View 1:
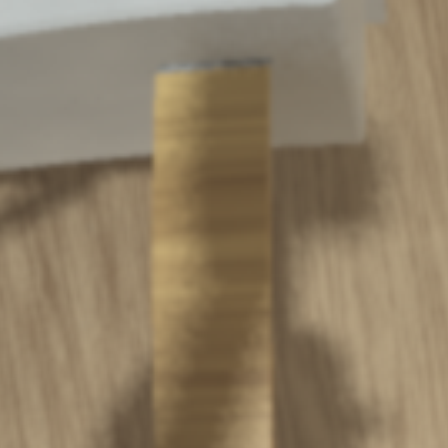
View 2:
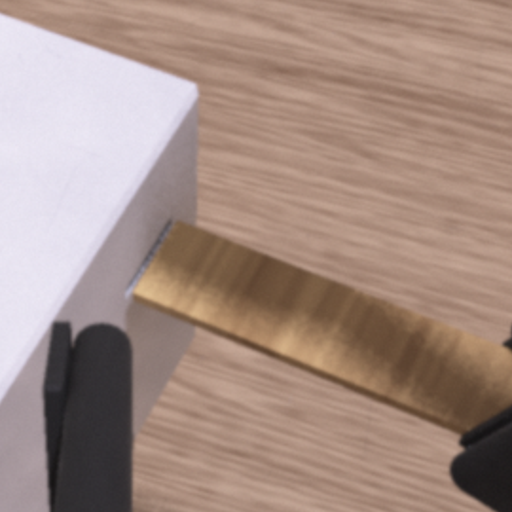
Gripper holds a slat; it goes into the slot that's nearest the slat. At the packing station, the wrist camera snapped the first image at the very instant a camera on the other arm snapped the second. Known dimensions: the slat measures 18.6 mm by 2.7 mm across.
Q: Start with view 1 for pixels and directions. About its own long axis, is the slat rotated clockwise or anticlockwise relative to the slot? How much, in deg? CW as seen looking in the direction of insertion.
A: 0 deg
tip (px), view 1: (213, 71)
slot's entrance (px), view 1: (214, 64)
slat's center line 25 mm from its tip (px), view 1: (211, 219)
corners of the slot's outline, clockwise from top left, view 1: (155, 66), (271, 57), (273, 63), (159, 72)
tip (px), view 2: (154, 259)
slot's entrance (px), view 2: (149, 256)
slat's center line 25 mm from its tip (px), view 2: (276, 308)
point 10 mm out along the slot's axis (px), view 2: (196, 275)
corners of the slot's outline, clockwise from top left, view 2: (171, 215), (171, 225), (126, 298), (125, 289)
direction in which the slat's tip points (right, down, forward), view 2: [-0.89, -0.39, 0.24]
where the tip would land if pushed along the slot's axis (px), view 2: (148, 257)
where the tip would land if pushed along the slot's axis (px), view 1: (213, 64)
